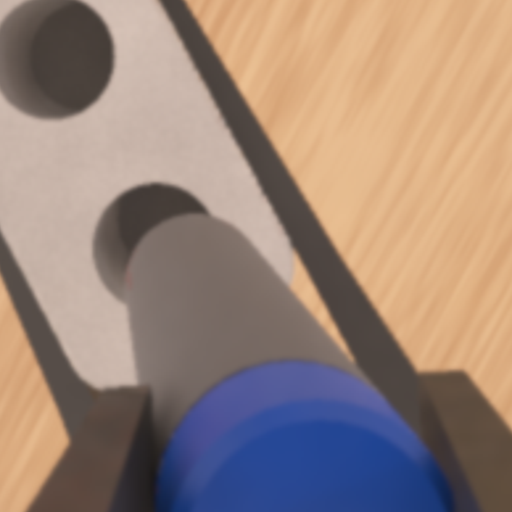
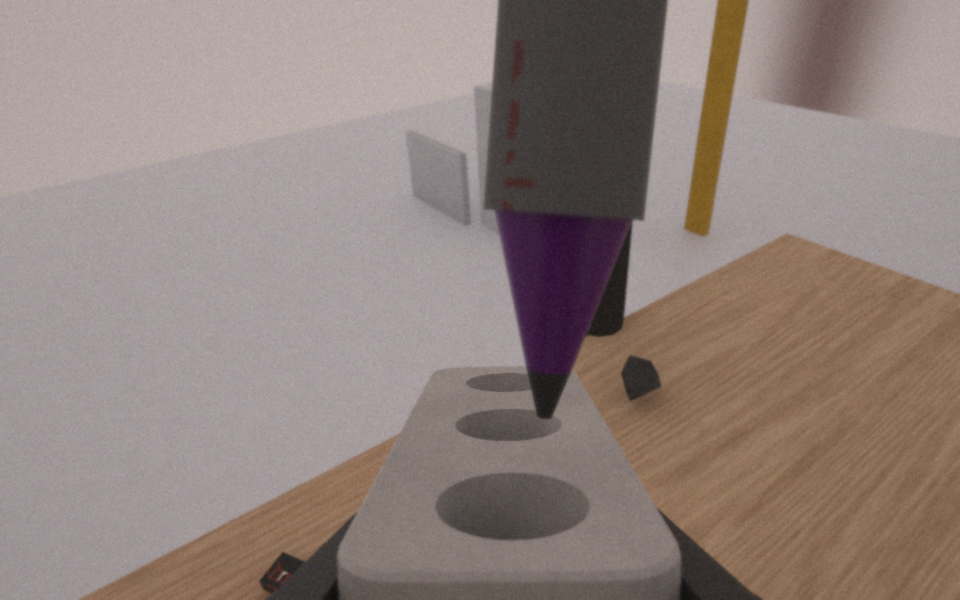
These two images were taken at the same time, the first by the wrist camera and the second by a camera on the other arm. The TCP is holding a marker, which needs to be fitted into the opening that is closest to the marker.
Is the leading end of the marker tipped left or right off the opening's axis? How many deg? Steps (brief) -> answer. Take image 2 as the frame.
Leading end at (544, 416)
30 mm back along its center line: (566, 166)
If it were straight, that would be at (540, 167)
The difference has a component of 26.0 px right
At about 8.64 px/mm, that's 26.0 / 8.64 = 3.0 mm
Its back end leans asin(3.0 / 30) = 6° that way, so its leading end points left
So: left, 6 degrees
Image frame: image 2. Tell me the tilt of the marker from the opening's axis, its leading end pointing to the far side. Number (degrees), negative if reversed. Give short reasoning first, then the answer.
If it were straight, the marker would be seen about 74° from end-on
It's seen about 71° from end-on
Its back end leans 74 - 71 = 3° to the near side, so its leading end points to the far side
So: 3
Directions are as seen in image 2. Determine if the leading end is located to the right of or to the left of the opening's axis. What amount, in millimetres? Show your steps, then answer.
Leading end at (544, 416), opening at (512, 502)
Gap along the axis ≈ 12.0 mm
Pushed straight in, it lands at (546, 511)
Its miss has a component of 33.7 px right
Scale that way ≈ 7.95 px/mm
Offset = 33.7 / 7.95 = 4.2 mm
So: right, 4.2 mm
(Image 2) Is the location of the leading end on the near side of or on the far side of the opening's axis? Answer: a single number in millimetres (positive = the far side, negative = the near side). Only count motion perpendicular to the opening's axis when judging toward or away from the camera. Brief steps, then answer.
Leading end at (544, 416), opening at (512, 502)
Gap along the axis ≈ 12.0 mm
Pushed straight in, it lands at (546, 511)
Its miss has a component of 9.5 px to the near side
Scale that way ≈ 3.51 px/mm
Offset = 9.5 / 3.51 = 2.7 mm
So: -2.7
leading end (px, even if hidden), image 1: (184, 260)
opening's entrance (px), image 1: (155, 247)
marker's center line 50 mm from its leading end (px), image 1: (209, 318)
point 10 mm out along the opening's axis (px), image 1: (151, 255)
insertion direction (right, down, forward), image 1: [0.01, 0.13, 0.99]
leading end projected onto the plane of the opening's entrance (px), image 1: (188, 250)
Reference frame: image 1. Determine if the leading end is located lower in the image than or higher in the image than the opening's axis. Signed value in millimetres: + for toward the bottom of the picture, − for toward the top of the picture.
0.5
